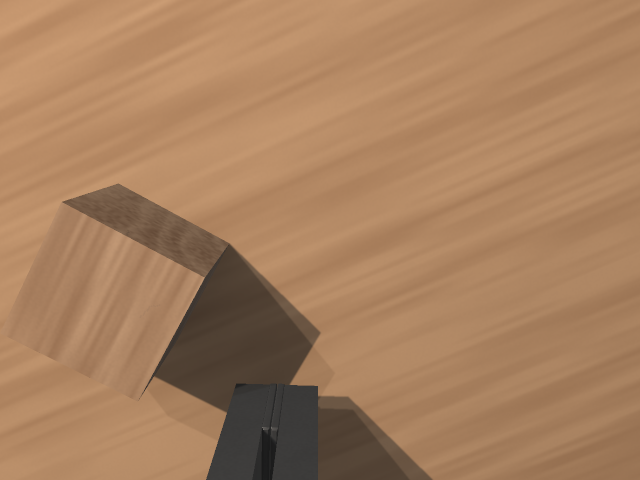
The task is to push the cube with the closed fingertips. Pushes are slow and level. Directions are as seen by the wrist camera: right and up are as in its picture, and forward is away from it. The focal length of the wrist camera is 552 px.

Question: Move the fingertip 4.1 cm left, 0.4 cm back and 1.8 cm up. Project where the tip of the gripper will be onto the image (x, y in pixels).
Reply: (137, 351)

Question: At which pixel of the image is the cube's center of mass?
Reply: (127, 283)

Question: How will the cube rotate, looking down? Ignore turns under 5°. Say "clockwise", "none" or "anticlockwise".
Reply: clockwise

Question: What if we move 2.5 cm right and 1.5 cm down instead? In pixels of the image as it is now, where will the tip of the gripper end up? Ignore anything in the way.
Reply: (361, 459)

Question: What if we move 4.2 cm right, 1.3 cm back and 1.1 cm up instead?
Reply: (424, 385)

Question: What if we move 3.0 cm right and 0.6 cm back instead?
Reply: (380, 415)

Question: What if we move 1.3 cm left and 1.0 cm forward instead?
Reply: (239, 400)
